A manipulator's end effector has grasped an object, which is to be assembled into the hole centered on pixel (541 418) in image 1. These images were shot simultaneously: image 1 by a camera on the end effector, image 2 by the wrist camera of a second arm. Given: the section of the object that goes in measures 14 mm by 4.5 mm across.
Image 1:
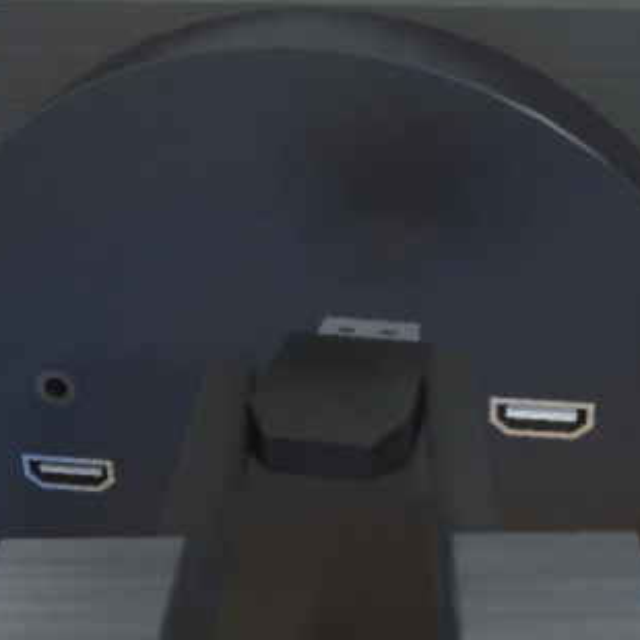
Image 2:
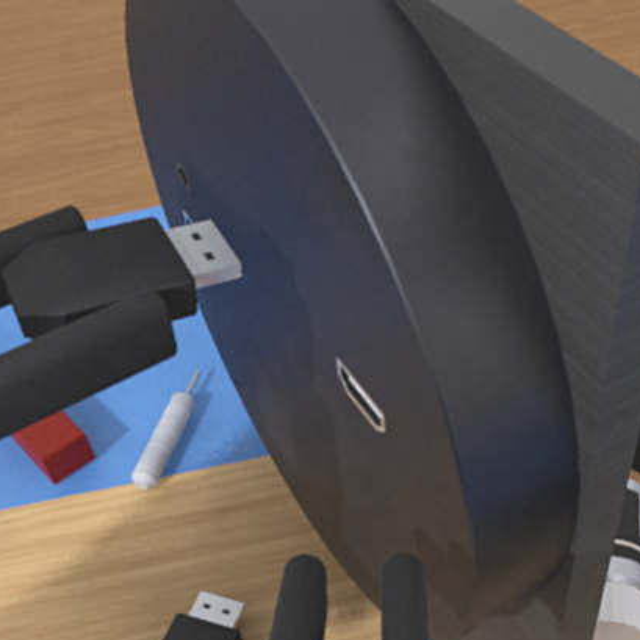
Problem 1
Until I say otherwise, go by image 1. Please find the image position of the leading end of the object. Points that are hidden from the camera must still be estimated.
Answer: [372, 333]
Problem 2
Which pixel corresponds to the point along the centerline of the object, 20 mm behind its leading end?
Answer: [344, 396]
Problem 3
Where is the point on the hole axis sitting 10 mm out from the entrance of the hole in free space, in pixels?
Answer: [541, 458]
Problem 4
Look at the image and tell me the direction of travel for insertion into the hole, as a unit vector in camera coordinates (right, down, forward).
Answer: [0.13, -0.37, 0.92]
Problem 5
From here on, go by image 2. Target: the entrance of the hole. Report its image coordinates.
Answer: [360, 398]
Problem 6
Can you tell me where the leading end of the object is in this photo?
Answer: [227, 251]
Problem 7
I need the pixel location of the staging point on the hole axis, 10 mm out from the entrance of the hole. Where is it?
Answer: [310, 422]
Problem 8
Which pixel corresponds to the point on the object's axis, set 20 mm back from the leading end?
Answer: [111, 279]
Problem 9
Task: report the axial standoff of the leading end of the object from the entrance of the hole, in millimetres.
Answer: 10.3 mm
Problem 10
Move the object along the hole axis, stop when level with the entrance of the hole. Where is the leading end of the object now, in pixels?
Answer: [281, 230]
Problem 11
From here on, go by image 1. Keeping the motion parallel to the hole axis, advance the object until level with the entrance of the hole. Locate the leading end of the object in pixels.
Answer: [382, 299]
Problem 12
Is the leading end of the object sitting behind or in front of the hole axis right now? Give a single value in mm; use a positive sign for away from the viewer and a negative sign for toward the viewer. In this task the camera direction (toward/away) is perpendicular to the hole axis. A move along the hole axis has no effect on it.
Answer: -18.1
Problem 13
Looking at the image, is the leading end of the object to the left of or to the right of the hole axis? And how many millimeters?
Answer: Left, 27.2 mm
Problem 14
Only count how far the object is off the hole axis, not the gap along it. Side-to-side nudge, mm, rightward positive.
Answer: 27.2 mm
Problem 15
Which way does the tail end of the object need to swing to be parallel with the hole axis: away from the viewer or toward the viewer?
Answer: Away
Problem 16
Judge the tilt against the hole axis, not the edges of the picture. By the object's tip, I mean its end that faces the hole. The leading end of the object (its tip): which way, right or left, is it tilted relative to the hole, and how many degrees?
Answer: Right, 3°
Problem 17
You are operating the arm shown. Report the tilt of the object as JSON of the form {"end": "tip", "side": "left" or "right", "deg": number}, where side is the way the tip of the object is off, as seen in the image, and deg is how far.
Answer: {"end": "tip", "side": "right", "deg": 3}
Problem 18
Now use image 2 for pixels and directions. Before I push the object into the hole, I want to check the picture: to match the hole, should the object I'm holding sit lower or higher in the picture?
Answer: lower
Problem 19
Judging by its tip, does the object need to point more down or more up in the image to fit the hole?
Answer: up
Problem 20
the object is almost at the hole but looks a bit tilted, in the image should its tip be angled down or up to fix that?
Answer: its tip should be angled up.
